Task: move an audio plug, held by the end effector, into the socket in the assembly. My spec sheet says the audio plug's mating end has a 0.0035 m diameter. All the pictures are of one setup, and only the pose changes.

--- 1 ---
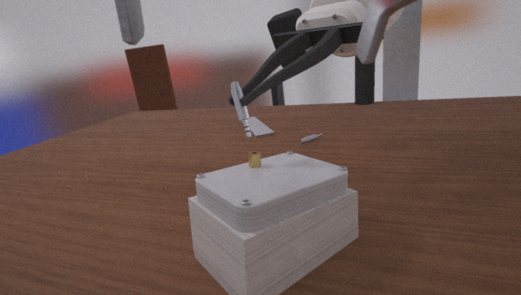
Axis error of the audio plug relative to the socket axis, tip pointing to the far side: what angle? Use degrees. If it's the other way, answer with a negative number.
-14
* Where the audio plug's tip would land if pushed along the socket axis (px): [250, 152]

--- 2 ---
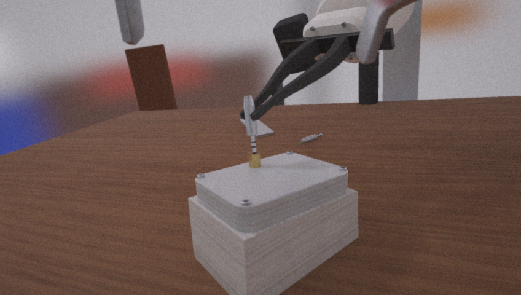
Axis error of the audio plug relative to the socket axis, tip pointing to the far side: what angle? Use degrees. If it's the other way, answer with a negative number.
-5
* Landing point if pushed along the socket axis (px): [254, 152]

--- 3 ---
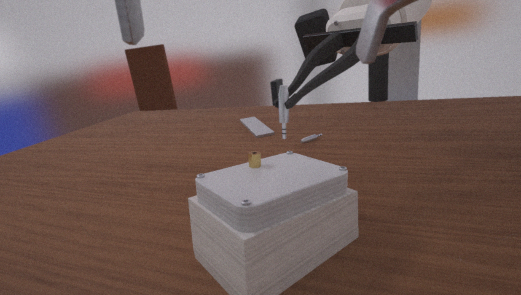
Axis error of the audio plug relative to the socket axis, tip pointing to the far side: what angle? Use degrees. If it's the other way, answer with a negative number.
0
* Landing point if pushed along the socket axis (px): [284, 145]

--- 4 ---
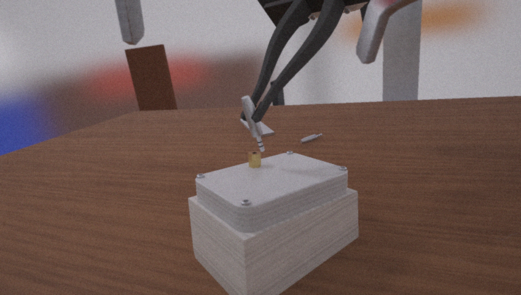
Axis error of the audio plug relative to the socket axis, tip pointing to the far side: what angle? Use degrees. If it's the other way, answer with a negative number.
12
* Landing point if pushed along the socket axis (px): [262, 155]

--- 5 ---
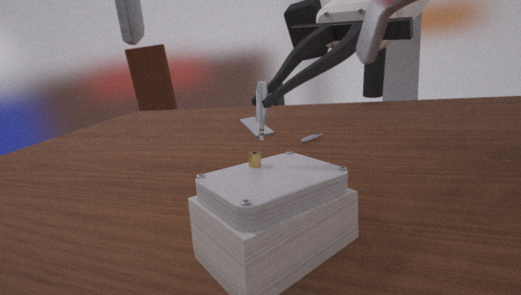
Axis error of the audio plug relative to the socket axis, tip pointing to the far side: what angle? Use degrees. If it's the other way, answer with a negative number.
3
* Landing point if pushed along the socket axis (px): [262, 152]

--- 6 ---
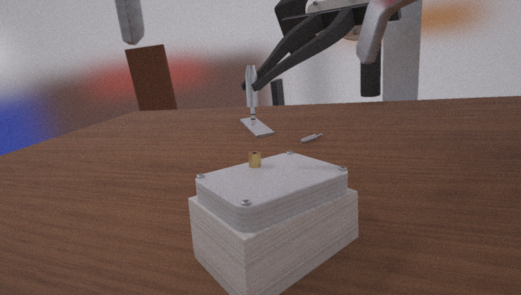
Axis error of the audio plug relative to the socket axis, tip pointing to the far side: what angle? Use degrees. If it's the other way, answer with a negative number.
0
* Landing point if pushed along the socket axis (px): [254, 152]

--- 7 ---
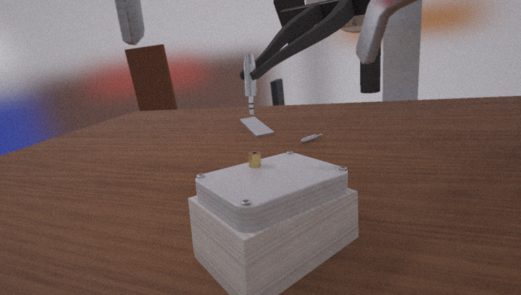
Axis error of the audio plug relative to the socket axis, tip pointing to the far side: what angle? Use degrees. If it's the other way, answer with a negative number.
0
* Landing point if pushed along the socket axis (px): [253, 152]

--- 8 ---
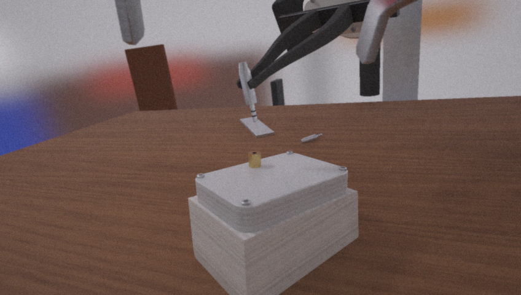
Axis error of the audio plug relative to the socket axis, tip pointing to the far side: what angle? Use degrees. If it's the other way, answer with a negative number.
2
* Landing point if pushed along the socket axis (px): [256, 153]
